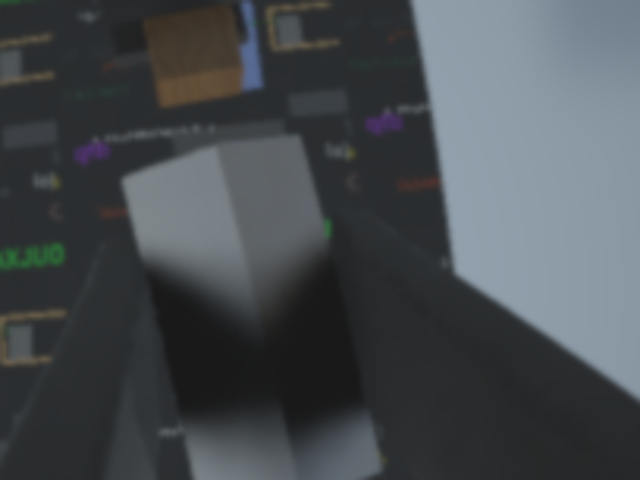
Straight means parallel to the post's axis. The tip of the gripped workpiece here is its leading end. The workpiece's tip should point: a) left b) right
b
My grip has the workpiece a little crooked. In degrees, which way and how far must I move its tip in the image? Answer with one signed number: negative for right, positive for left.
-4°
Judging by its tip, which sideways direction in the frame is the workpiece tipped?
Left
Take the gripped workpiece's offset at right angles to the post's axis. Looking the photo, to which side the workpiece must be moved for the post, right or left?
Right
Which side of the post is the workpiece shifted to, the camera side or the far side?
The camera side, 5.0 mm.
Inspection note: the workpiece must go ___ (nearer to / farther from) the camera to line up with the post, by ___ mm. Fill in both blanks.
Farther from, 5.0 mm
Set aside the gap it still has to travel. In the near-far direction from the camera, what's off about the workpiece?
It's too near the camera.
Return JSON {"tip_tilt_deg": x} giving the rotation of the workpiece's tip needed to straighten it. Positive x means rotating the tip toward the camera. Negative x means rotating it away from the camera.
{"tip_tilt_deg": -3}
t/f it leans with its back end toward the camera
false
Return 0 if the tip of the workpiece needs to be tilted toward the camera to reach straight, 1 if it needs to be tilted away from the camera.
1
